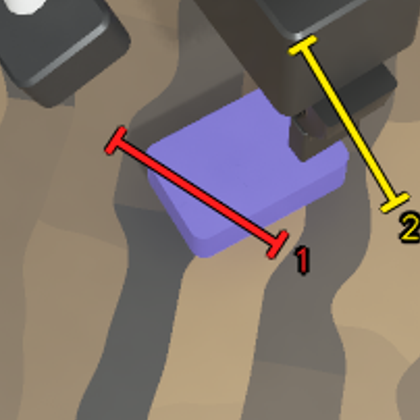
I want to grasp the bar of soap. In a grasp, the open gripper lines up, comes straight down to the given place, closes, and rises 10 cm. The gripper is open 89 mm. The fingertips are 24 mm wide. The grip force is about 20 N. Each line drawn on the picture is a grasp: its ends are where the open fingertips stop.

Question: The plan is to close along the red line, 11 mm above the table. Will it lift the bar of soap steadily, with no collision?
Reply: Yes
